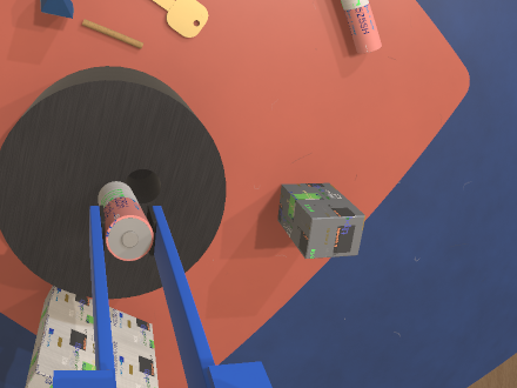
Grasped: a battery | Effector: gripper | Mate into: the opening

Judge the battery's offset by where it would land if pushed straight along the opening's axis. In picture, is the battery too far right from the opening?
No

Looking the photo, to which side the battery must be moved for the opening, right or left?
Right

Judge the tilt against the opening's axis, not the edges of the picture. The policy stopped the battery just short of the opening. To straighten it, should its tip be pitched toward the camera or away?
Its tip should be pitched toward the camera.

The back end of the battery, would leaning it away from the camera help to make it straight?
Yes

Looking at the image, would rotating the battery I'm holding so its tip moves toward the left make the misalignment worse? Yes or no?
Yes
